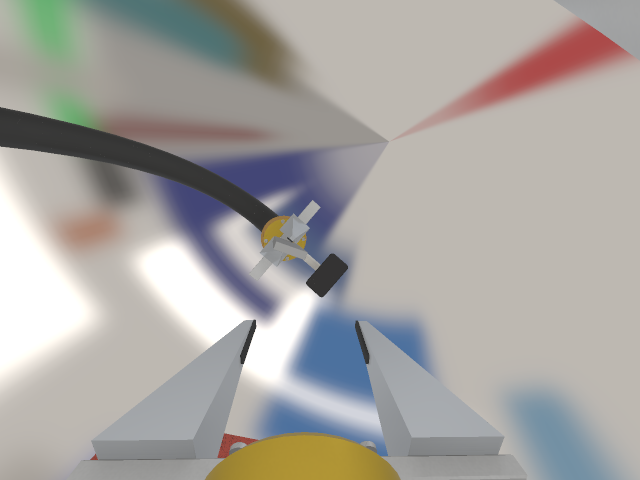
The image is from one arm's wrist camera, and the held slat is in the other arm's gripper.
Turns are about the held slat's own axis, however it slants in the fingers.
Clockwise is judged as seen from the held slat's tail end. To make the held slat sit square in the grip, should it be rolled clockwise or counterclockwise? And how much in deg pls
counterclockwise, 21°
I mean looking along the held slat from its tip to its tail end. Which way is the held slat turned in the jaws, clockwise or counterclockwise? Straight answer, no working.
counterclockwise
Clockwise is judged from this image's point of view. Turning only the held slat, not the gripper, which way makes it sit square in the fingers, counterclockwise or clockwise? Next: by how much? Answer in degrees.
clockwise, 21°
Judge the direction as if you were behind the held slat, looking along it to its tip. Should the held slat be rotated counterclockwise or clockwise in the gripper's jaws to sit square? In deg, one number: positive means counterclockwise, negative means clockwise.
21
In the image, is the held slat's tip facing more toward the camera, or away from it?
toward
